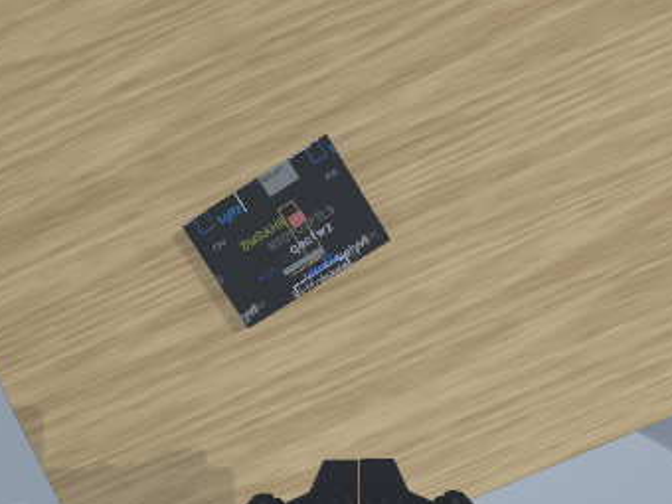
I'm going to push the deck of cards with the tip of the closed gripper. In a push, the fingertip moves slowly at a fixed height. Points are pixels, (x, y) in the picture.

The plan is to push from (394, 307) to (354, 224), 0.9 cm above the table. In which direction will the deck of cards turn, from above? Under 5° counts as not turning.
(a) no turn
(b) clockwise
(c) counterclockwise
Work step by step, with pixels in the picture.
In the picture, it goes mostly up.
The center of mass is at (288, 233).
The push's line passes right of the center of mass.
Pushing up, right of the center of mass, turns it counterclockwise.
Answer: c
